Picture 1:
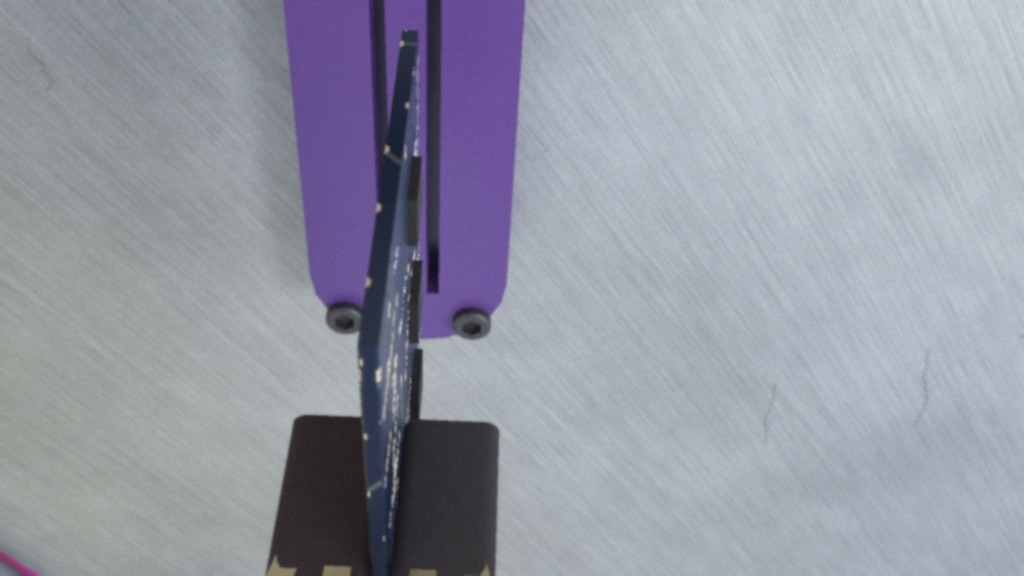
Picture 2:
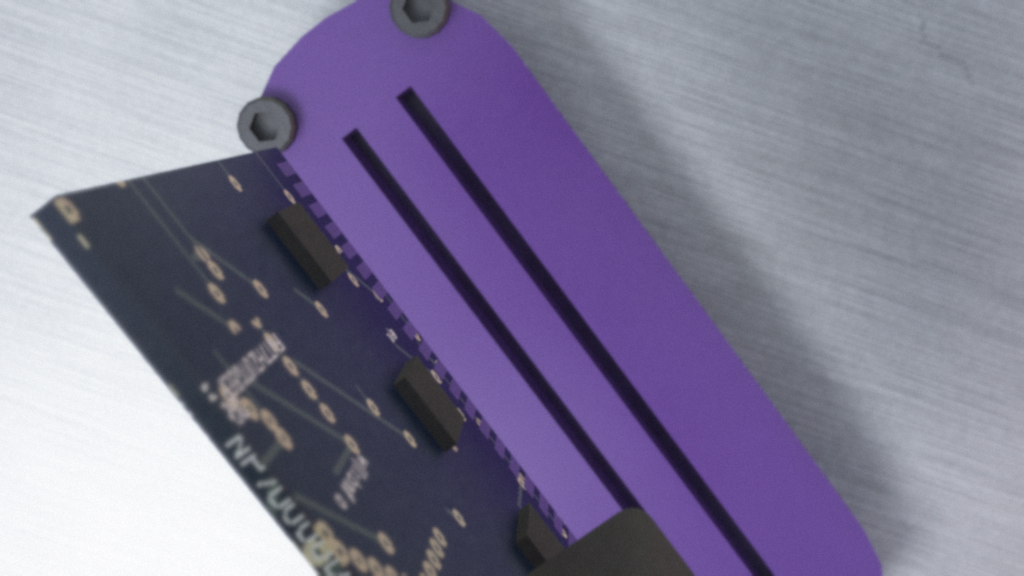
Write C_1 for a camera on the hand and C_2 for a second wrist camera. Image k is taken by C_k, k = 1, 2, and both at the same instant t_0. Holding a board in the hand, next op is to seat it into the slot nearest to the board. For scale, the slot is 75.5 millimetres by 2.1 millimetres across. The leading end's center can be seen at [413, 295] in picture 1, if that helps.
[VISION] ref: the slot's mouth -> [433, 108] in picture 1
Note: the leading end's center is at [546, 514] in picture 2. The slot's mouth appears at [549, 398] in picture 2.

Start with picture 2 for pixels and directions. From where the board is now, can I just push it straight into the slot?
Yes. It's lined up and straight, so slide it straight in.
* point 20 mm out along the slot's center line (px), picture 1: [424, 198]
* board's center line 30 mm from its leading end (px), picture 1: [392, 500]
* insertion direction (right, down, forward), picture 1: [0.02, -0.70, 0.71]
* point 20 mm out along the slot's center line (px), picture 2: [548, 451]
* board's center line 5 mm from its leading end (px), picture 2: [546, 537]
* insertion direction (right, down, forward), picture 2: [0.04, -0.17, 0.98]
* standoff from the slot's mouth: 38.0 mm
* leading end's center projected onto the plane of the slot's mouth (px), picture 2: [550, 398]
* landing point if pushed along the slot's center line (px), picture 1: [432, 108]
